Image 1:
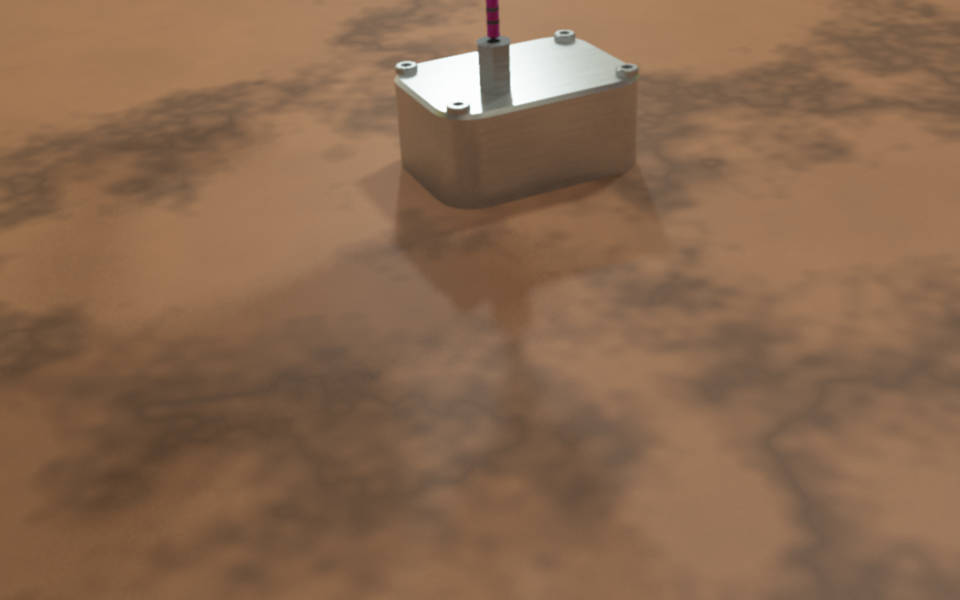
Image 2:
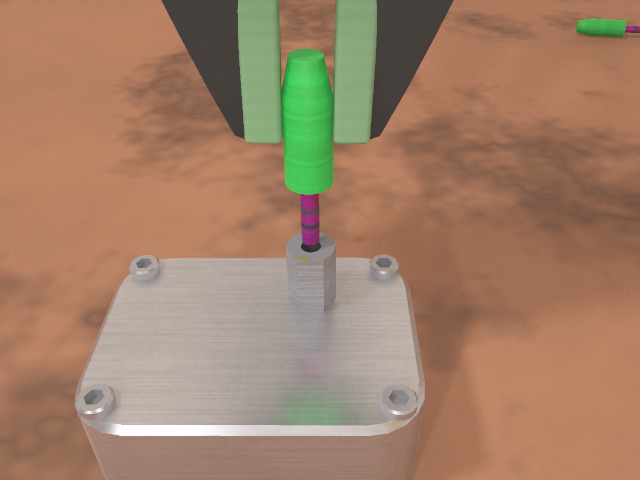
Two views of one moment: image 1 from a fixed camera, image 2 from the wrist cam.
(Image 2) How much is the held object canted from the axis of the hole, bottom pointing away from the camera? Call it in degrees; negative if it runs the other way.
0
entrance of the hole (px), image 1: x=493, y=41
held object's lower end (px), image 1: x=493, y=37
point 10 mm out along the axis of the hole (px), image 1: x=492, y=5
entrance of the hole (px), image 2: x=310, y=246
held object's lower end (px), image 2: x=310, y=241
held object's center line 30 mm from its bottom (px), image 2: x=306, y=99
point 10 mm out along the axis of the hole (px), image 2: x=309, y=204
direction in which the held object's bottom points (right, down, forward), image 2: [0.01, 0.79, 0.61]
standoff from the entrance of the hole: 1 mm
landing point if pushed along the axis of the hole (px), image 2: x=310, y=246
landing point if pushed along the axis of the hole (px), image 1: x=493, y=41
